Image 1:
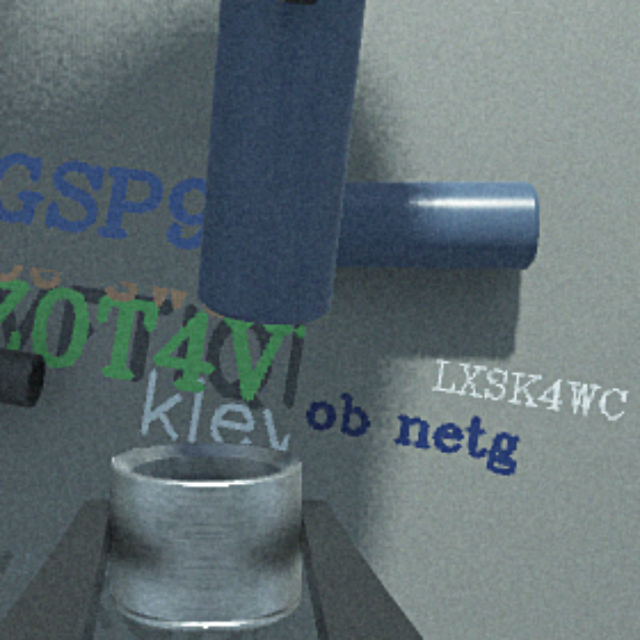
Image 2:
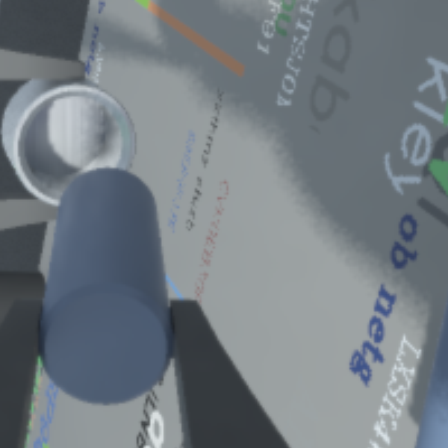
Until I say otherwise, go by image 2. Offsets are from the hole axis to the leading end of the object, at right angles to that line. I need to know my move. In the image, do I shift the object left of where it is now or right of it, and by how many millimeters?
Left of it, 2.6 mm
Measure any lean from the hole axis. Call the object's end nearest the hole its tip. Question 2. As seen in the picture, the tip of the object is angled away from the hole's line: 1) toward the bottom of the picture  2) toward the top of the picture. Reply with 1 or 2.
2
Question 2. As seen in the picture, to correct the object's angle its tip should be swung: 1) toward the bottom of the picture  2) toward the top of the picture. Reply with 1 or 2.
1
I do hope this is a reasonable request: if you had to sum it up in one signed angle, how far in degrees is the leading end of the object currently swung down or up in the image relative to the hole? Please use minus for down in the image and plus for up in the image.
+4°
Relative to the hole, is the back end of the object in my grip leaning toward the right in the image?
No
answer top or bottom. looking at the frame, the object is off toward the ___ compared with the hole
bottom
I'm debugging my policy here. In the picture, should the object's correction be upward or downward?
Upward
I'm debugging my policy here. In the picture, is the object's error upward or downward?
Downward
